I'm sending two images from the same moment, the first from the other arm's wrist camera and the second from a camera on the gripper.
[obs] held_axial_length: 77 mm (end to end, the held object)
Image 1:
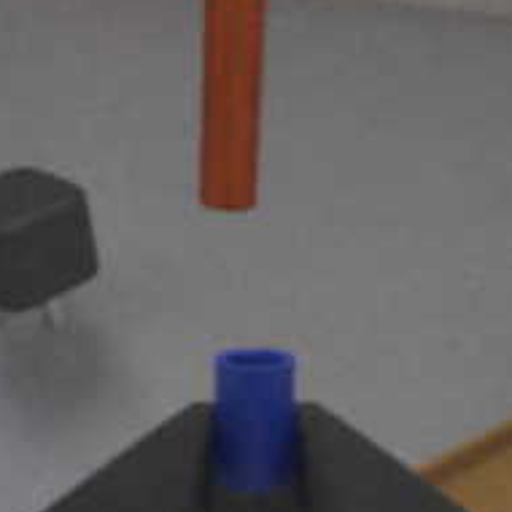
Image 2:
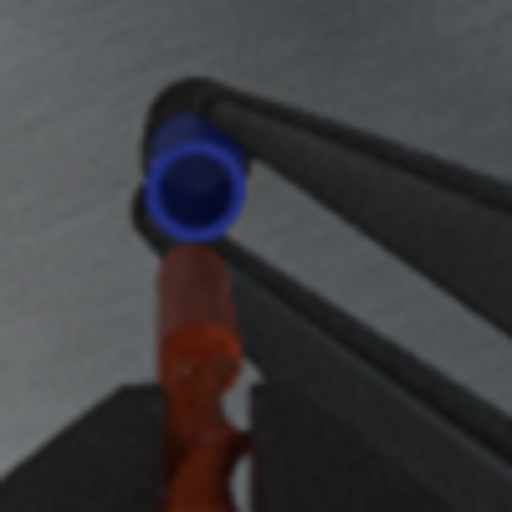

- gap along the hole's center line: 23.1 mm
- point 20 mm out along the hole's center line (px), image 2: (195, 232)
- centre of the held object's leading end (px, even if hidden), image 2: (192, 278)
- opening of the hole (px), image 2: (195, 192)

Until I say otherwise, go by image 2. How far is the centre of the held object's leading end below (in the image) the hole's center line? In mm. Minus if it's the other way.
4.7

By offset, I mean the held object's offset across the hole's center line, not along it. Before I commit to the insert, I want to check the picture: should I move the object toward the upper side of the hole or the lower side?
Move it toward the upper side in the picture.
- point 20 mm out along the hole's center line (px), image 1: (255, 228)
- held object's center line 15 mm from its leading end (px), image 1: (231, 97)
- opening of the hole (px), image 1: (254, 357)
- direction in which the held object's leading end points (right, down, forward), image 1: [-0.05, 0.93, 0.37]
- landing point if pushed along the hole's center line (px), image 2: (193, 227)
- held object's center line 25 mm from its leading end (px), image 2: (197, 337)
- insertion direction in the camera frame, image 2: [0.01, -0.44, 0.90]
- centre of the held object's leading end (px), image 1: (227, 208)
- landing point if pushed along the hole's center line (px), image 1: (228, 361)

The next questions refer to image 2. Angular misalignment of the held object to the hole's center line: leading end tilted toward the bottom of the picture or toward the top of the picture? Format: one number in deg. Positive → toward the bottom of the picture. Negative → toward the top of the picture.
2.3

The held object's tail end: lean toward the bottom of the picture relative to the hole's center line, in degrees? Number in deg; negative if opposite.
-2.3
